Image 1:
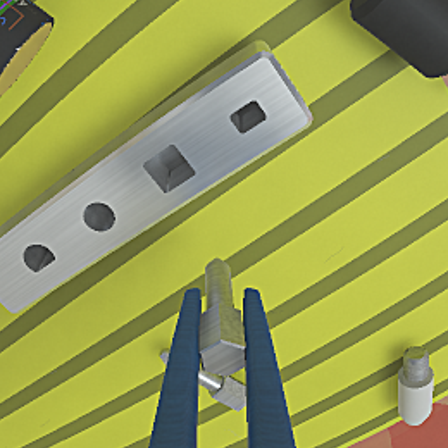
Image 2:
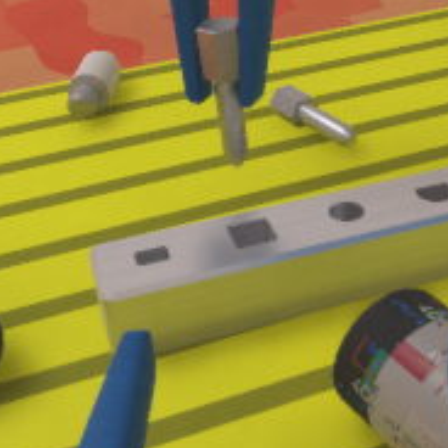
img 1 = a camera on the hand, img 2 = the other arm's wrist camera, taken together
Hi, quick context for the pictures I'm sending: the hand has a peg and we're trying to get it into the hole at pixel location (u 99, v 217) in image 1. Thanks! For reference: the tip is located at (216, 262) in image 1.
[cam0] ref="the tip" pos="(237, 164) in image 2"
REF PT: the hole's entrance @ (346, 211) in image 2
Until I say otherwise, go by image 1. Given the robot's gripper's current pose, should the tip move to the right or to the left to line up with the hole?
Left
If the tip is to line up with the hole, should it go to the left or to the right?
Left
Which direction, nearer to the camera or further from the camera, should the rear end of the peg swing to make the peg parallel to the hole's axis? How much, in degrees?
1 deg further
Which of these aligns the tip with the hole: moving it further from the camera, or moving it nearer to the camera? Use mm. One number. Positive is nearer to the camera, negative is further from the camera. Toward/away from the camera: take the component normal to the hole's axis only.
5.3
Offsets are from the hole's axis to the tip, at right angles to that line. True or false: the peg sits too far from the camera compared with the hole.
True
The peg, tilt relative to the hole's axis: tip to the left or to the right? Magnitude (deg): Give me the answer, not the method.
3 deg left
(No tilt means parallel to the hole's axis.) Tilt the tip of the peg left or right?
Right
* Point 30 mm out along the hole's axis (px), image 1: (76, 270)
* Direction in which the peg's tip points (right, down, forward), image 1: [-0.05, -0.48, 0.87]
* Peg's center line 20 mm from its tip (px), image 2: (229, 104)
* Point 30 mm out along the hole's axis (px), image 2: (345, 117)
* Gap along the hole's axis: 3.4 mm
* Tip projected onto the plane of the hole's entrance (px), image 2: (238, 173)
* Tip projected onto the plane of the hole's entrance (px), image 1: (216, 256)
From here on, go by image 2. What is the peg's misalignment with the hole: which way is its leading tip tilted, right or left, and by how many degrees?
Right, 3 degrees
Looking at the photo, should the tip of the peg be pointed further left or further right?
It should be pointed further left.
